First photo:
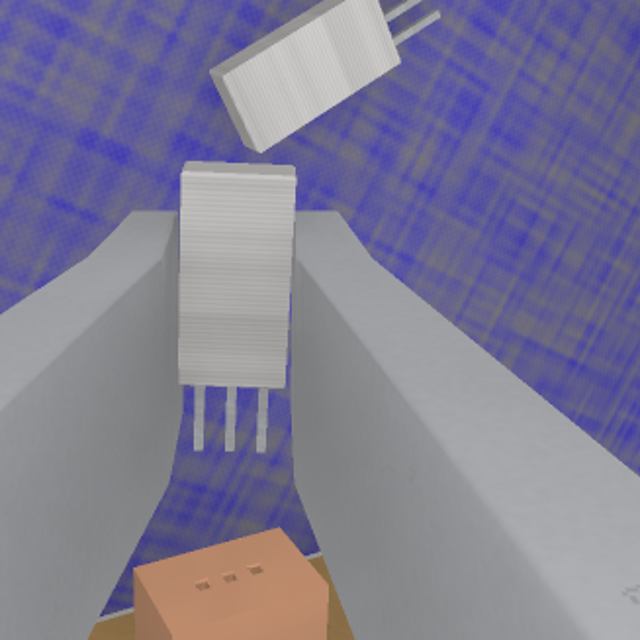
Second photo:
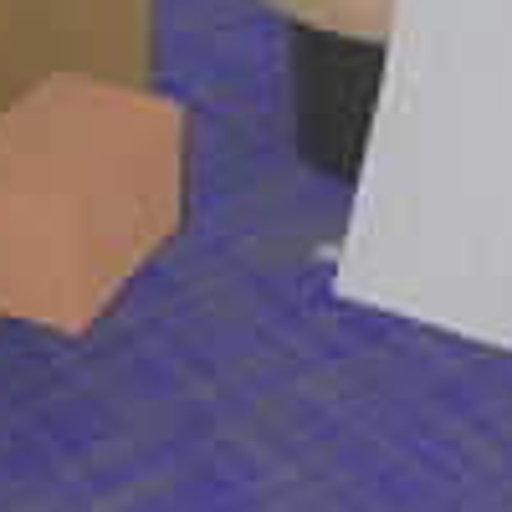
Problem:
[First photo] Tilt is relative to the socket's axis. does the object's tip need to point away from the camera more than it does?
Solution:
no

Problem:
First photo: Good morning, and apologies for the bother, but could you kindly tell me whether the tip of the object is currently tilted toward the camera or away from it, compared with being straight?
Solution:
Away

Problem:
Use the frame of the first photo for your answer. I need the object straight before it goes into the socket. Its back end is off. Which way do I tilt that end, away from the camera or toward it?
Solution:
Away from the camera.

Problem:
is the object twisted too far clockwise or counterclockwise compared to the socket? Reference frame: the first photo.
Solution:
clockwise

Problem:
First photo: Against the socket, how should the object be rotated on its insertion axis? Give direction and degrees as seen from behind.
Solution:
Anticlockwise 27°

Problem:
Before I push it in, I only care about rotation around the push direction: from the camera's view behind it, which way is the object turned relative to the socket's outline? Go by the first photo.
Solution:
Clockwise

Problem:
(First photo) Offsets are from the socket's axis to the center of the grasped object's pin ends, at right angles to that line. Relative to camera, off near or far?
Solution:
Near
